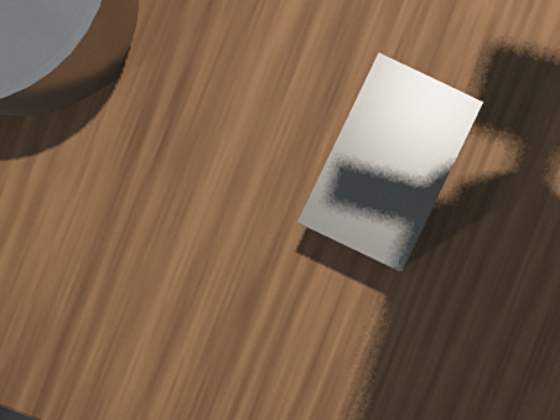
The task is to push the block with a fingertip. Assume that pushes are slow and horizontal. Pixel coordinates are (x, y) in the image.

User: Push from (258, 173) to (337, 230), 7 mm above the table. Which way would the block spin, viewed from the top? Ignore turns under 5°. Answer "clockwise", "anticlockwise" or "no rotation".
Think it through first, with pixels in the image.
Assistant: In the image, it goes mostly right.
The center of mass is at (389, 168).
The push's line passes below the center of mass.
Pushing right, below the center of mass, turns it counterclockwise.
Answer: anticlockwise
